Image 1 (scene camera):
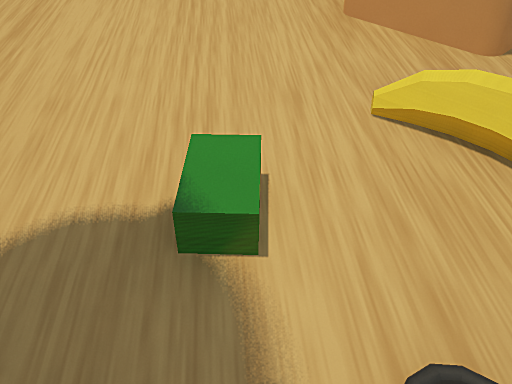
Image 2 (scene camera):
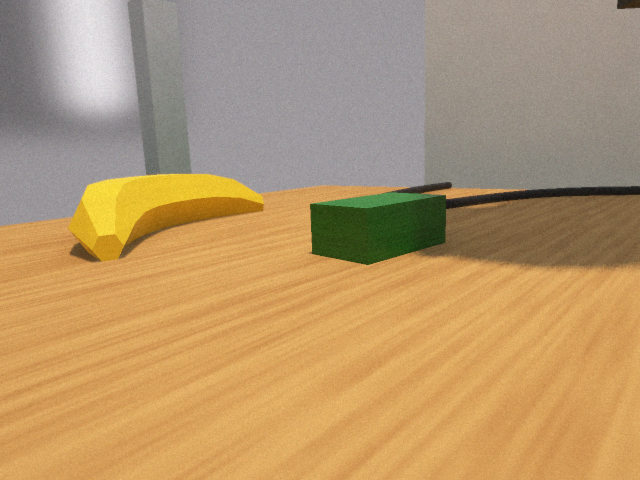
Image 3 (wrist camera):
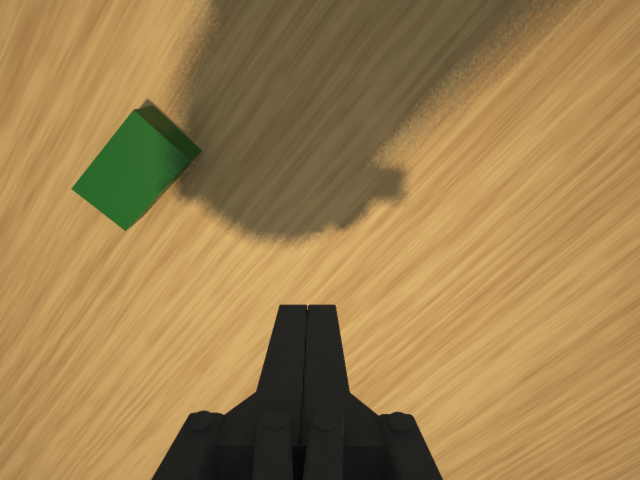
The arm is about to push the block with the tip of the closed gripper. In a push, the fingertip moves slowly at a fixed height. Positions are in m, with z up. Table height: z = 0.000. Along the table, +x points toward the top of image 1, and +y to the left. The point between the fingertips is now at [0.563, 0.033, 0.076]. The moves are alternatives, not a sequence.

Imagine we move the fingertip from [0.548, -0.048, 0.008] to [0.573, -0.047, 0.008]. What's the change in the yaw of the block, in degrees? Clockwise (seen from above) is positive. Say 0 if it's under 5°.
0

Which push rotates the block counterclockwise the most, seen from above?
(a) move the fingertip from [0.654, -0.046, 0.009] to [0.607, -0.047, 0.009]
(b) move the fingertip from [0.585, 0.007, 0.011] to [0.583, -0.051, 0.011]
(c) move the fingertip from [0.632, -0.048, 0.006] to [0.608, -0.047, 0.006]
(b)

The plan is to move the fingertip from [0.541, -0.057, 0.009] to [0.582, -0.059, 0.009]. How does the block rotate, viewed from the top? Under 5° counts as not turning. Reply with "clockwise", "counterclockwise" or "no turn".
counterclockwise

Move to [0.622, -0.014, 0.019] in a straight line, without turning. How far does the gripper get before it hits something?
All the way

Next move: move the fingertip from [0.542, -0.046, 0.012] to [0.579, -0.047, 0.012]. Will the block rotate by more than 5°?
No.

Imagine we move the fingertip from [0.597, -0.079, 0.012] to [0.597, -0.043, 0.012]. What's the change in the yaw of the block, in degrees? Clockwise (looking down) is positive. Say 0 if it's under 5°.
-46

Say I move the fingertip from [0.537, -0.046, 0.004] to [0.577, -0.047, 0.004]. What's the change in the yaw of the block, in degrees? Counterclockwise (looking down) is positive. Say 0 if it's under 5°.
0

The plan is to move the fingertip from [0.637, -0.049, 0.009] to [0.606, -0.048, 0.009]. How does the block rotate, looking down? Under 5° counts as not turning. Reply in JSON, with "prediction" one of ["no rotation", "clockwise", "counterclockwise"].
{"prediction": "no rotation"}

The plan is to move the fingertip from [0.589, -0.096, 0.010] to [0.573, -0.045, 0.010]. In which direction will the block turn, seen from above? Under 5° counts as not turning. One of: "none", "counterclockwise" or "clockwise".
clockwise

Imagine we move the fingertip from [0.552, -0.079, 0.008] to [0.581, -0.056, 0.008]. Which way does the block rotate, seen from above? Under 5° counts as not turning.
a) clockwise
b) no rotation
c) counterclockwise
a

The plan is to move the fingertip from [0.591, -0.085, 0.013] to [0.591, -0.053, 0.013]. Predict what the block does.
It slides along with almost no turn.

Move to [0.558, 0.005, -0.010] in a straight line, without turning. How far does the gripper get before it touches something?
About 0.081 m

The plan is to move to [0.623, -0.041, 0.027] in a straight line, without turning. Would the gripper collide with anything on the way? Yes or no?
No
